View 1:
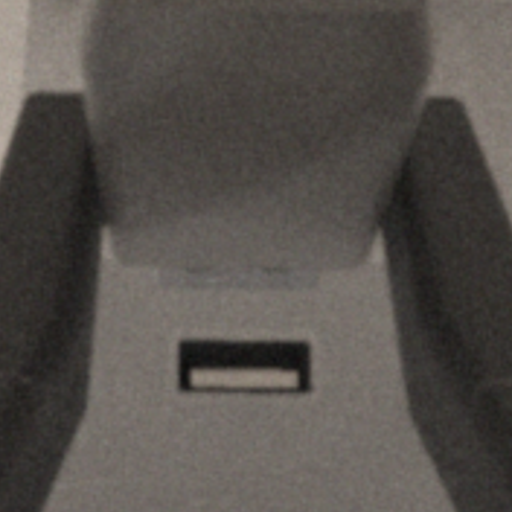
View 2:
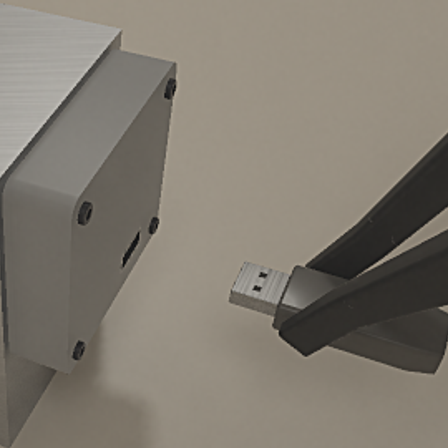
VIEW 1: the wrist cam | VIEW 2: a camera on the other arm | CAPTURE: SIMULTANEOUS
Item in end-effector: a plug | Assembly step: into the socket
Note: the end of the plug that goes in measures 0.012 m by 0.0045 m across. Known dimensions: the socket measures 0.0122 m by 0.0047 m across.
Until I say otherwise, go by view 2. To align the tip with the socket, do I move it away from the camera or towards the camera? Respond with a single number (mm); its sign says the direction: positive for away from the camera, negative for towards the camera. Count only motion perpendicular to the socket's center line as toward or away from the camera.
-2.1
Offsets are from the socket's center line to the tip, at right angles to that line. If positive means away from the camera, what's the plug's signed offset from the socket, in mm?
+2.1 mm
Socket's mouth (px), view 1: (244, 366)
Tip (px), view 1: (235, 260)
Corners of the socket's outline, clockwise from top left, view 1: (177, 339), (310, 340), (312, 394), (176, 392)
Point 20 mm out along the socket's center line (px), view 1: (251, 308)
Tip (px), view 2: (236, 281)
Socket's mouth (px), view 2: (130, 249)
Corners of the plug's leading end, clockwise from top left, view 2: (244, 260), (241, 273), (227, 302), (230, 290)
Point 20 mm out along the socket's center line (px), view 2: (204, 271)
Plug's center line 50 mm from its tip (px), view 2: (443, 344)
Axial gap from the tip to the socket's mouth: 28.2 mm
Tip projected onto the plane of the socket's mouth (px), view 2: (132, 250)
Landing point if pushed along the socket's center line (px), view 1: (227, 350)
